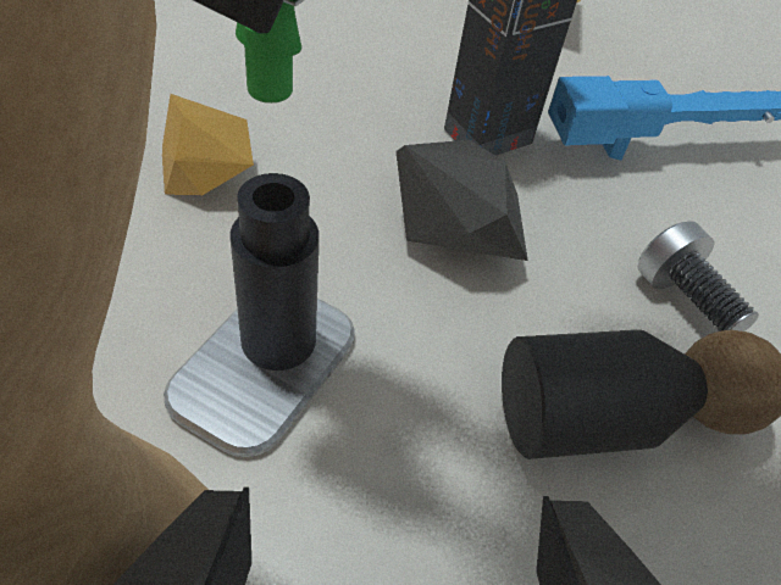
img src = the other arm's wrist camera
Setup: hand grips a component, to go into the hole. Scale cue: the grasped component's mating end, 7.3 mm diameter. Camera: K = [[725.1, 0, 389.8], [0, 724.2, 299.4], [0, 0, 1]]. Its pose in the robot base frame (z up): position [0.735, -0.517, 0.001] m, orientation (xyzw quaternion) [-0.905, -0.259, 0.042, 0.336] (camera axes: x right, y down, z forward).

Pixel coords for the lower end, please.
[270, 90]
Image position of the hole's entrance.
[273, 197]
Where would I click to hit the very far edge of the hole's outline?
[273, 182]
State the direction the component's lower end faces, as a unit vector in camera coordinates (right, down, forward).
[-0.10, 0.63, 0.77]
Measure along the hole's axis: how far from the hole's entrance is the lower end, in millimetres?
23.1 mm
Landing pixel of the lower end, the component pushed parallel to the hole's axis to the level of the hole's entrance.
[273, 196]
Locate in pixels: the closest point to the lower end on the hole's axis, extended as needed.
[270, 90]
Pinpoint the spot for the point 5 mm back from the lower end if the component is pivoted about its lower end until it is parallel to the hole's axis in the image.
[269, 62]
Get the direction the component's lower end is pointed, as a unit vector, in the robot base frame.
[0.00, 0.00, -1.00]
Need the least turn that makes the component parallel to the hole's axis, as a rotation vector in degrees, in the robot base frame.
[0, 0, 0]
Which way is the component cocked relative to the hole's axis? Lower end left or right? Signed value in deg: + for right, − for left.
0
